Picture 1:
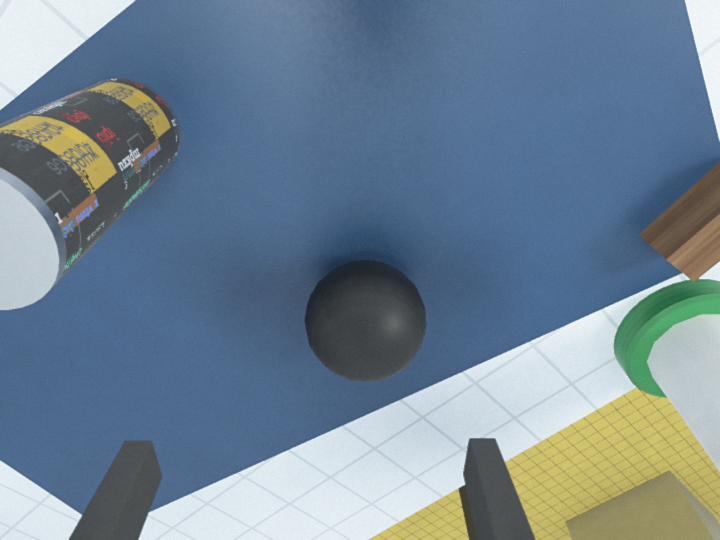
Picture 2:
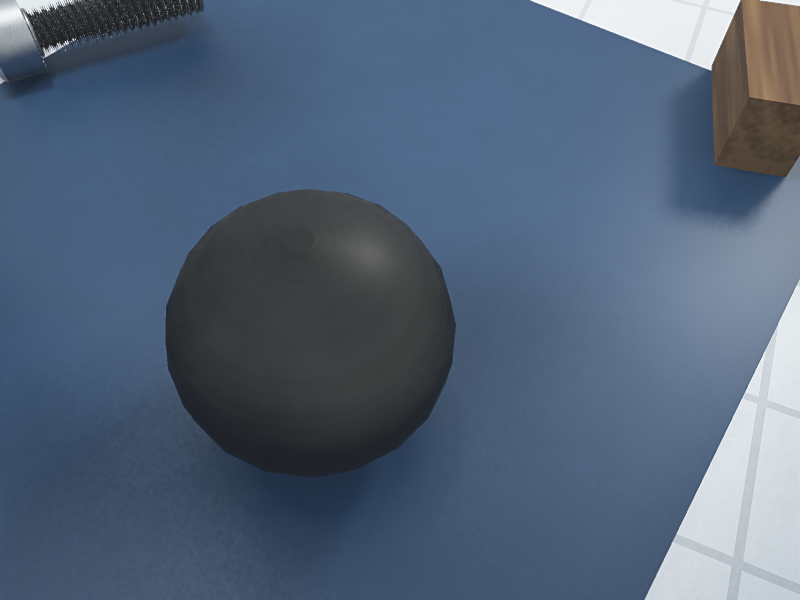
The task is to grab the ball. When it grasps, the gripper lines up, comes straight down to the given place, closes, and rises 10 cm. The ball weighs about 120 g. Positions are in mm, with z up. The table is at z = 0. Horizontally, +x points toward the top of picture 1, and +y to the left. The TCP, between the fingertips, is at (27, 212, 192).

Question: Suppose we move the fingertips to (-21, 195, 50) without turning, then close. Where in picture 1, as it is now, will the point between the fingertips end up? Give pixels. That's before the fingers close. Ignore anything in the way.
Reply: (366, 299)

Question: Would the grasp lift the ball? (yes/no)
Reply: no
